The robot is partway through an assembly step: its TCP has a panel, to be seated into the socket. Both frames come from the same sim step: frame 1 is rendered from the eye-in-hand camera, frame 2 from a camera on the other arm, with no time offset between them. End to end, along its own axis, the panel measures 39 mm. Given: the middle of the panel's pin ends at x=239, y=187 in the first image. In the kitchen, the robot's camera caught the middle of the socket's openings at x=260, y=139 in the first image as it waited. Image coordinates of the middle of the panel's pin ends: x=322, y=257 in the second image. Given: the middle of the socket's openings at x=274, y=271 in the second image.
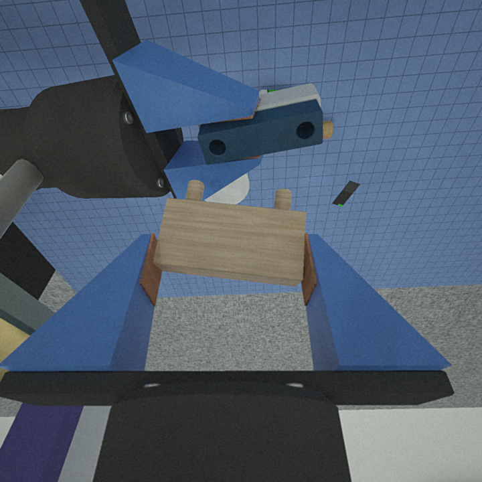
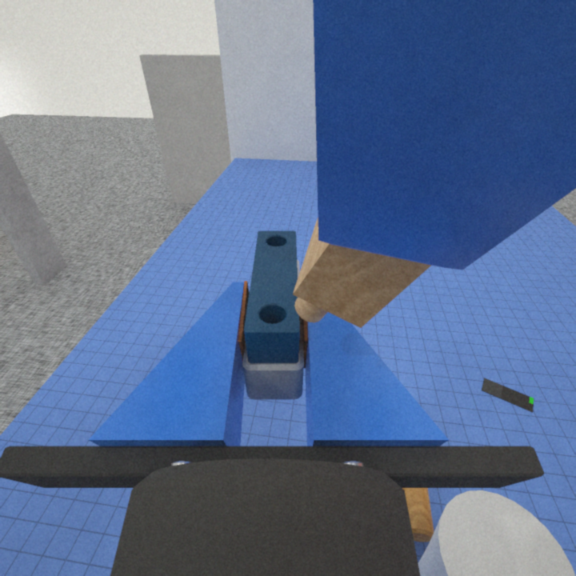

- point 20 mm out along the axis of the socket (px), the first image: x=262, y=164
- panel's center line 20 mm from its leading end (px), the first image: x=233, y=230
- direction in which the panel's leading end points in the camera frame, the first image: [0.12, -0.94, 0.31]
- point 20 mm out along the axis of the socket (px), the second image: x=273, y=213
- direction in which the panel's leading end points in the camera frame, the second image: [-0.39, 0.58, 0.72]
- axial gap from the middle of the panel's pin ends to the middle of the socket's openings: 13.1 mm
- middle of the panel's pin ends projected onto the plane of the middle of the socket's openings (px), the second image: x=319, y=295
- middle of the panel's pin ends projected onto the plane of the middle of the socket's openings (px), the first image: x=240, y=170
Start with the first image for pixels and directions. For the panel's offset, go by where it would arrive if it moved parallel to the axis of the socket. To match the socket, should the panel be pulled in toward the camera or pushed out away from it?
Pulled in
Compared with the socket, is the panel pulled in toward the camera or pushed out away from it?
Pushed out
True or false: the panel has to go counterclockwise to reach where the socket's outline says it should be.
True.
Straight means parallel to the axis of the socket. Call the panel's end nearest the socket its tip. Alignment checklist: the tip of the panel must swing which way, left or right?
left
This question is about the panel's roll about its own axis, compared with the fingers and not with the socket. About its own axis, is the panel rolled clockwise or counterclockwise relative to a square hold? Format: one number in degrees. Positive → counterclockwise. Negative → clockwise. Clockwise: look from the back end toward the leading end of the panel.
1
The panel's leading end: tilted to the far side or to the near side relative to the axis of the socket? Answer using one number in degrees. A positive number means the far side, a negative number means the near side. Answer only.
-25
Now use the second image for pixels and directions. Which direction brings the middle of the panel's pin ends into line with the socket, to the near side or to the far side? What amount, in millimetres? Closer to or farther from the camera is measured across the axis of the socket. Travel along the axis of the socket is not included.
11.1 mm to the far side
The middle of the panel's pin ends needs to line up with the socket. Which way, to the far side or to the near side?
far side
